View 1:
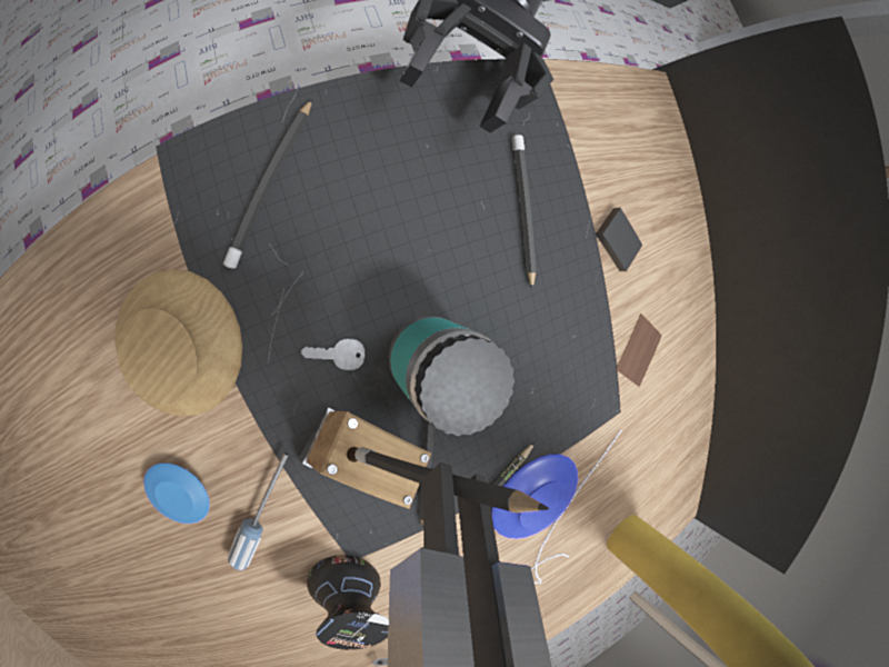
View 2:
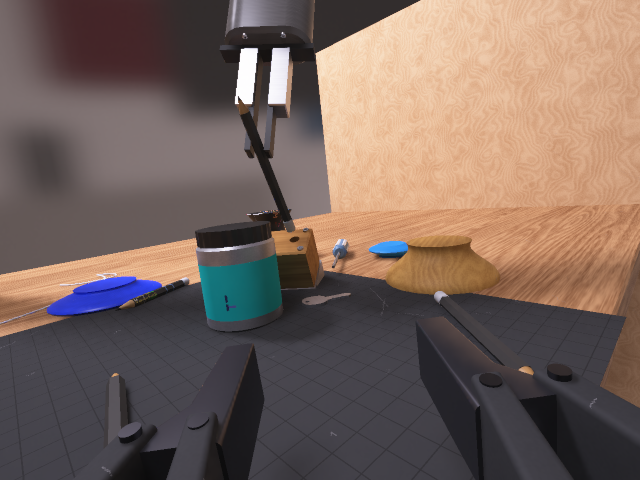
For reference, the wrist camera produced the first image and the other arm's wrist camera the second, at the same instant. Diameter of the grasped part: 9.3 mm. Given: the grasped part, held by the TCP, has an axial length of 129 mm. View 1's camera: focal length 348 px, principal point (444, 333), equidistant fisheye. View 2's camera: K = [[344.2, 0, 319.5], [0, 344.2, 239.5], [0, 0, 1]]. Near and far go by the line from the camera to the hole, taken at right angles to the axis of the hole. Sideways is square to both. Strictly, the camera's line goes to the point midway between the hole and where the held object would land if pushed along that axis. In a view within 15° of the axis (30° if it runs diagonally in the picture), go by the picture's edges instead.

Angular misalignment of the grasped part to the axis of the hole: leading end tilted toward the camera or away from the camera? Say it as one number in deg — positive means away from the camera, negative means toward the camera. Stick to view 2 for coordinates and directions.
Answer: -2
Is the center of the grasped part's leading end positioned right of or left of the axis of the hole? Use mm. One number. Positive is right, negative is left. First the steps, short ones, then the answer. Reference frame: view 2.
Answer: Leading end at (291, 230), hole at (294, 239)
Gap along the axis ≈ 11.9 mm
Pushed straight in, it lands at (294, 240)
Its miss has a component of 0.6 px left
Scale that way ≈ 1.0 px/mm
Offset = 0.6 / 1.0 = 0.6 mm
=> -0.6
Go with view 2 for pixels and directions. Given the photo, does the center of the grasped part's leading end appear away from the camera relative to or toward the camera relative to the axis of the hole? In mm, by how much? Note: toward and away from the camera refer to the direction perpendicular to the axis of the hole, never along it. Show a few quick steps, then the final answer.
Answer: View 2: leading end at (291, 230), hole at (294, 239)
View 1: leading end at (361, 454), hole at (353, 454)
Let g be the gap along the axis, d the offset away from view 2's camera, and s the offset to the right in view 2
s ≈ -0.6 mm
In view 2 it looks 9.2 mm out along the axis: 0.84 g + 0.54 d = 9.2
In view 1 it looks -1.6 mm across the axis (down is positive): 0.97 d + 0.26 s = -1.6
Solving: g = 11.9 mm, d = -1.5 mm
=> toward, 1.5 mm
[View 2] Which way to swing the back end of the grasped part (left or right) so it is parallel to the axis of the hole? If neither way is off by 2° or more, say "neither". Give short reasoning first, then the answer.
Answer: Leading end at (291, 230)
50 mm back along its center line: (273, 185)
If it were straight, that would be at (279, 184)
The difference has a component of 5.6 px left
At about 1.12 px/mm, that's 5.6 / 1.12 = 5.0 mm
Its back end leans asin(5.0 / 50) = 6° that way, so its leading end points right
=> right
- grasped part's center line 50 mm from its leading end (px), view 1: (407, 470)
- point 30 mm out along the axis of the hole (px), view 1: (371, 460)
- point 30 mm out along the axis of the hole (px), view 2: (287, 213)
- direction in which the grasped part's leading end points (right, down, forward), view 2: [0.28, 0.80, 0.53]
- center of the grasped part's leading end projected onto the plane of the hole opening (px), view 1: (355, 452)
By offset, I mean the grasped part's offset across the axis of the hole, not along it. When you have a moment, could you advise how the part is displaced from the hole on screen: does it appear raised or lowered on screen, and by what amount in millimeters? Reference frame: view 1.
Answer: Raised, 1.6 mm
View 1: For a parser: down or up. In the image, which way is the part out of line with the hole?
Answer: up
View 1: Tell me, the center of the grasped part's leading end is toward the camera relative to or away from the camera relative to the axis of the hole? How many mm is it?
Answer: away, 0.2 mm
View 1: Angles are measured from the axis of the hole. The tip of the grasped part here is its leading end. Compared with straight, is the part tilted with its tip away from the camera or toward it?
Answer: It's tilted with its tip toward the camera.
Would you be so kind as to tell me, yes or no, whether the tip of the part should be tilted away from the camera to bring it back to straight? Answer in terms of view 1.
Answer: Yes
